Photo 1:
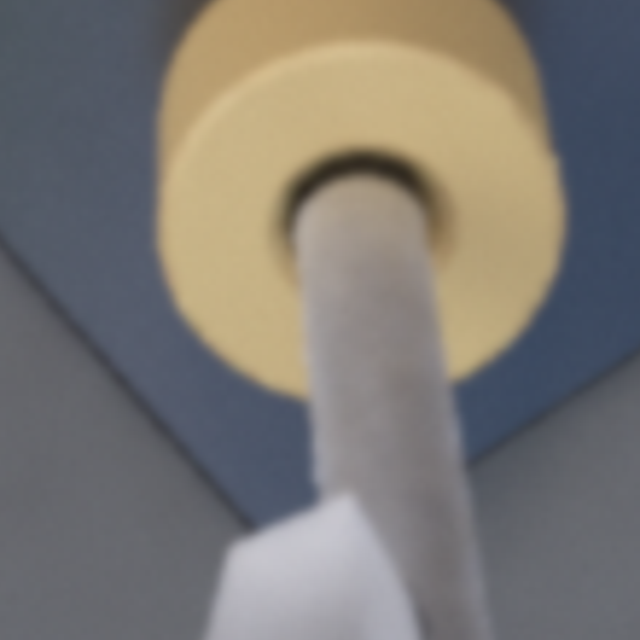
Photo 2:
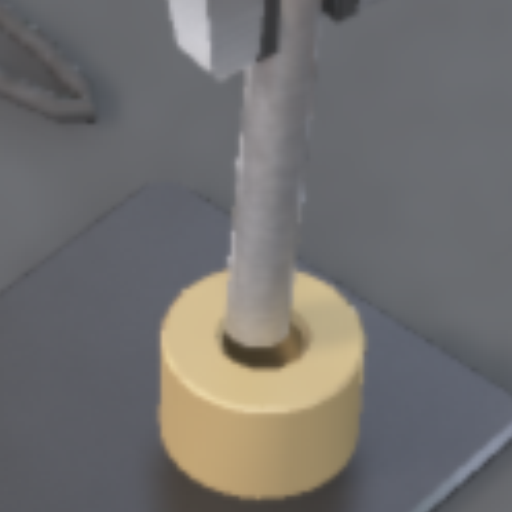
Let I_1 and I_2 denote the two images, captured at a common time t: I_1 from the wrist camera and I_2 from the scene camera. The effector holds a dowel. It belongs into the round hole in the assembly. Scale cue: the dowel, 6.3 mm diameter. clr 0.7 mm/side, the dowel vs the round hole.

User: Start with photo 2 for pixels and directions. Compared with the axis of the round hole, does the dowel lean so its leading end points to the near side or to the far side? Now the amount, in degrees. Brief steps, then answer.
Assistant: If it were straight, the dowel would be seen about 44° from end-on
It's seen about 46° from end-on
Its tail end leans 46 - 44 = 2° to the far side, so its leading end points to the near side
So: 2 deg to the near side

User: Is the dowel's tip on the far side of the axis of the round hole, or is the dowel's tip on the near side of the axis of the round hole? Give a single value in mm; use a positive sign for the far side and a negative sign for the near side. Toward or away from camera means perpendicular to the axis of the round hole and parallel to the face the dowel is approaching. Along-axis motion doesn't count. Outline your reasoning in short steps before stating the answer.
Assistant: Photo 2: leading end at [256, 328], round hole at [263, 335]
Photo 1: leading end at [359, 228], round hole at [363, 230]
Let g be the gap along the axis, d the offset away from photo 2's camera, and s the offset to the right in photo 2
s ≈ -0.7 mm
In photo 2 it looks 0.6 mm out along the axis: 0.7 g + 0.72 d = 0.6
In photo 1 it looks -0.2 mm across the axis (right is positive): 0.94 d - 0.34 s = -0.2
Solving: g = 1.3 mm, d = -0.5 mm
So: -0.5

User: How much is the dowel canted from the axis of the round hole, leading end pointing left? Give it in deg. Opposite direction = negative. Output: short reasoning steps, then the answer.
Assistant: Leading end at [256, 328]
30 mm back along its center line: [278, 89]
If it were straight, that would be at [266, 95]
The difference has a component of 11.9 px right
At about 11.09 px/mm, that's 11.9 / 11.09 = 1.1 mm
Its tail end leans asin(1.1 / 30) = 2° that way, so its leading end points left
So: +2

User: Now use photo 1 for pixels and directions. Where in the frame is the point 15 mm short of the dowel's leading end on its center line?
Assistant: [380, 394]

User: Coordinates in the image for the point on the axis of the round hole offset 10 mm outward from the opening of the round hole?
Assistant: [372, 329]

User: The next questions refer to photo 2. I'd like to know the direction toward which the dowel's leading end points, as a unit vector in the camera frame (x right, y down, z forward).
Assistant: [-0.05, 0.79, 0.61]

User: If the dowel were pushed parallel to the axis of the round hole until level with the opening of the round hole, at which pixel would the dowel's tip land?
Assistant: [256, 338]

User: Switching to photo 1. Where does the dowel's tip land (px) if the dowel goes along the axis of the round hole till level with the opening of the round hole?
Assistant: [358, 217]
